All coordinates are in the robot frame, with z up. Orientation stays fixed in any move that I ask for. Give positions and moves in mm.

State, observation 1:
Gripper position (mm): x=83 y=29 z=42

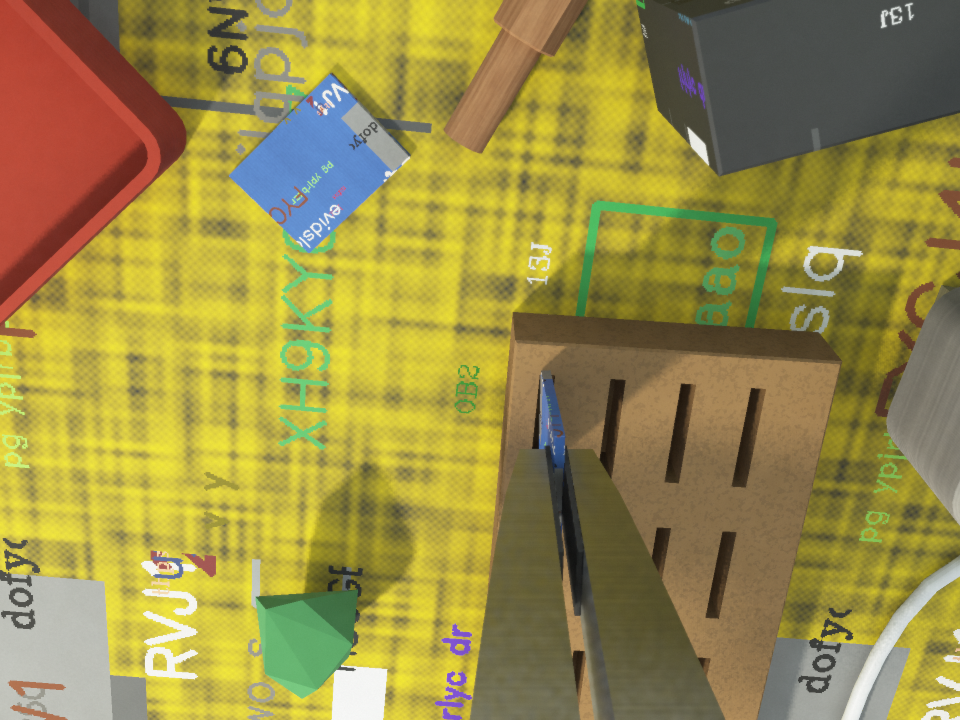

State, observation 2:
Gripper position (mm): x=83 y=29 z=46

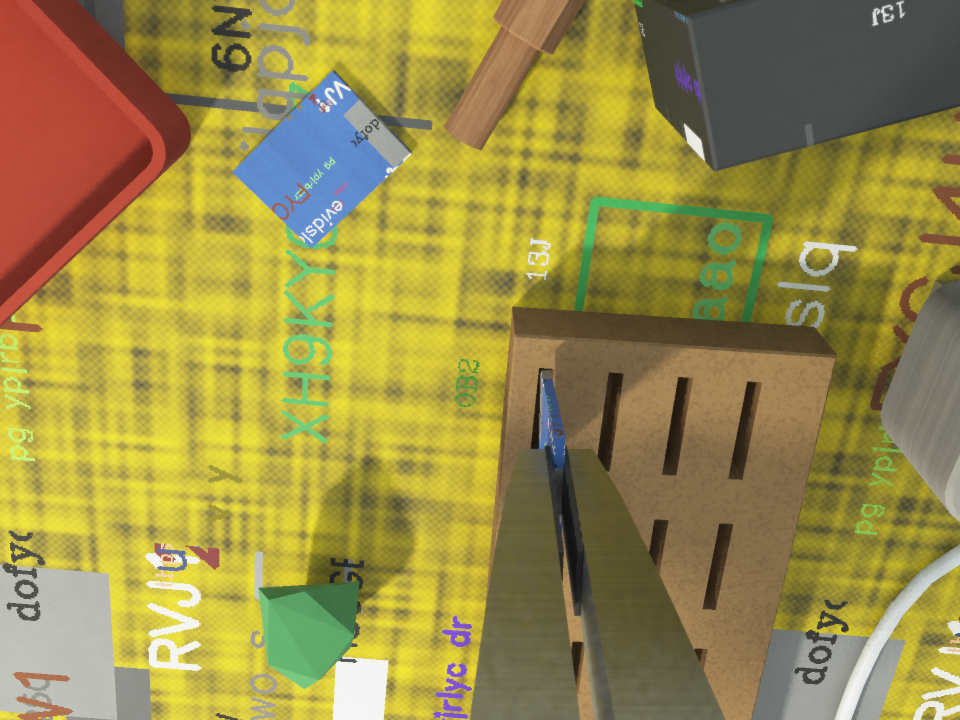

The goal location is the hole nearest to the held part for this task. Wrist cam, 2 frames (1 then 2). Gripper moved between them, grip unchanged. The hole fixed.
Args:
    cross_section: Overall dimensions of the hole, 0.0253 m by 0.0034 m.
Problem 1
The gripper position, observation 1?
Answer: x=83 y=29 z=42
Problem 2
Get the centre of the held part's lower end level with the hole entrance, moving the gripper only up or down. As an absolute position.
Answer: x=83 y=29 z=42
